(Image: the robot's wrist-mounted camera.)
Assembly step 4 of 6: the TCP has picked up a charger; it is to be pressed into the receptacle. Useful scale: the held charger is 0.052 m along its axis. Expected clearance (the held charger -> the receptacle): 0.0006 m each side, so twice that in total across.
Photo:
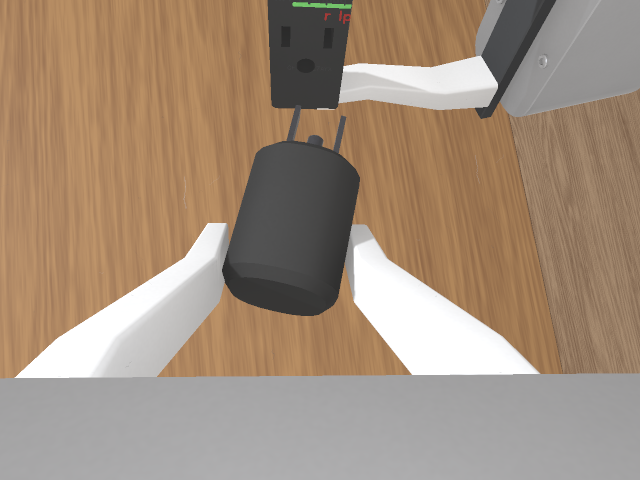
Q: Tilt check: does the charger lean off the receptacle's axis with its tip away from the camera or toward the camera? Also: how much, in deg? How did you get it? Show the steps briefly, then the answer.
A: If it were straight, the charger would be seen about 51° from end-on
It's seen about 55° from end-on
Its rear end leans 55 - 51 = 4° away from the camera, so its tip points toward the camera
Final answer: 4° toward
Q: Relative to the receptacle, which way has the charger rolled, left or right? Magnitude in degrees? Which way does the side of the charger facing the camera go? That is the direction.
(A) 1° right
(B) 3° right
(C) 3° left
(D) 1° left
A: B
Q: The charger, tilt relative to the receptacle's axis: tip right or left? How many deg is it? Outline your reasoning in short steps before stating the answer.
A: Tip at (318, 127)
50 mm back along its center line: (279, 290)
If it were straight, that would be at (321, 289)
The difference has a component of 43.2 px left
At about 4.04 px/mm, that's 43.2 / 4.04 = 10.7 mm
Its rear end leans asin(10.7 / 50) = 12° that way, so its tip points right
Final answer: 12° right
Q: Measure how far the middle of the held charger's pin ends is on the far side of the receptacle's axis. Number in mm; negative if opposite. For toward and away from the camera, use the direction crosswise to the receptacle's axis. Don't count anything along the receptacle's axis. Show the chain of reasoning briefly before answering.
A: Tip at (318, 127), receptacle at (306, 51)
Gap along the axis ≈ 26.0 mm
Pushed straight in, it lands at (316, 61)
Its miss has a component of 10.1 px away from the camera
Scale that way ≈ 2.52 px/mm
Offset = 10.1 / 2.52 = 4.0 mm
Final answer: 4.0
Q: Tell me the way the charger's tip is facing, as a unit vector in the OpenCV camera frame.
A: [0.19, -0.90, 0.38]
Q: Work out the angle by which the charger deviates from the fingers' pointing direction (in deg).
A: 46
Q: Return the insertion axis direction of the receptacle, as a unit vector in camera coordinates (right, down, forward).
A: [-0.02, -0.90, 0.44]
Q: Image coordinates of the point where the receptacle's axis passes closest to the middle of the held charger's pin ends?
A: (307, 118)
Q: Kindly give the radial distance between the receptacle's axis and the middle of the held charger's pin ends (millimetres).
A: 5.1
